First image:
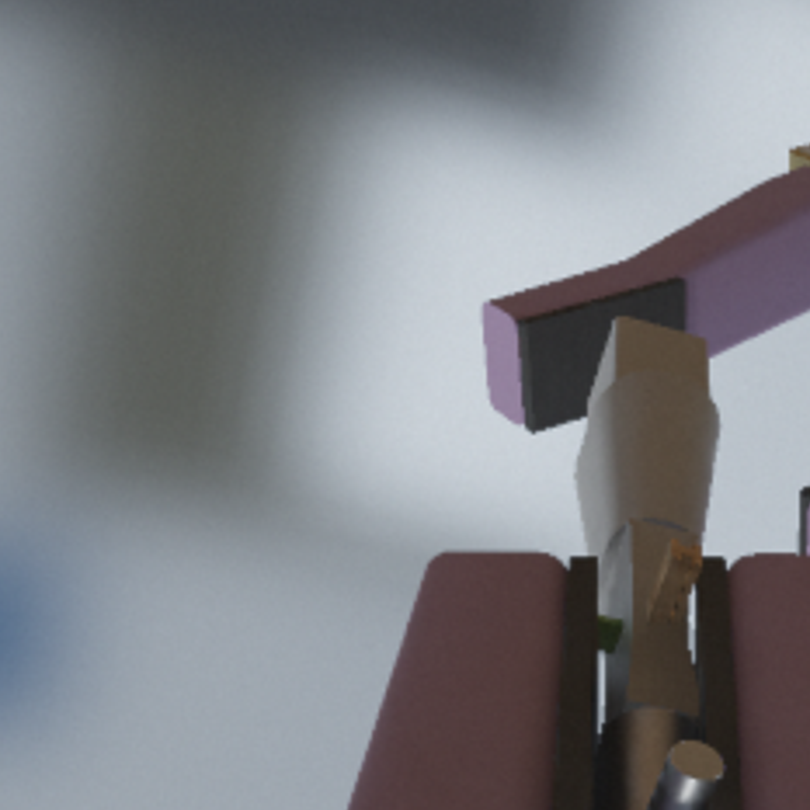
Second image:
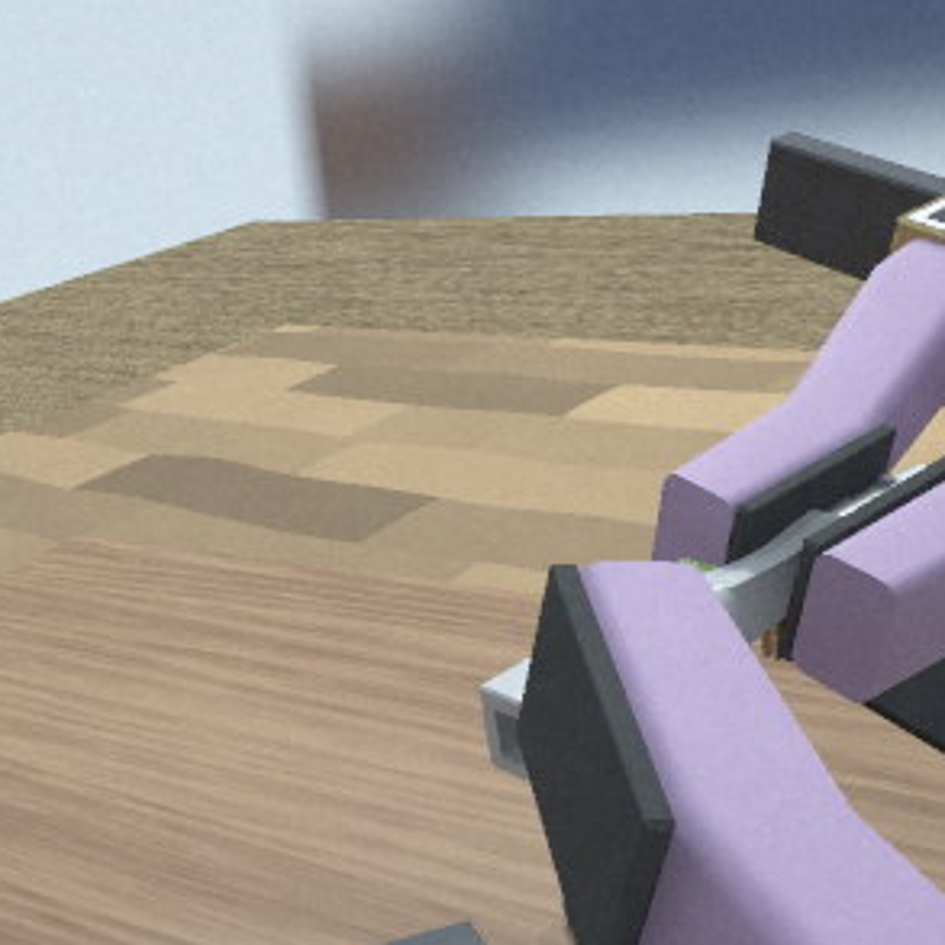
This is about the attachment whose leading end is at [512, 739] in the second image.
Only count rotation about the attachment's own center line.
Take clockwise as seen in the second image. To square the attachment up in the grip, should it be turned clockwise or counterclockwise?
clockwise

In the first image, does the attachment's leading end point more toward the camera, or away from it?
away
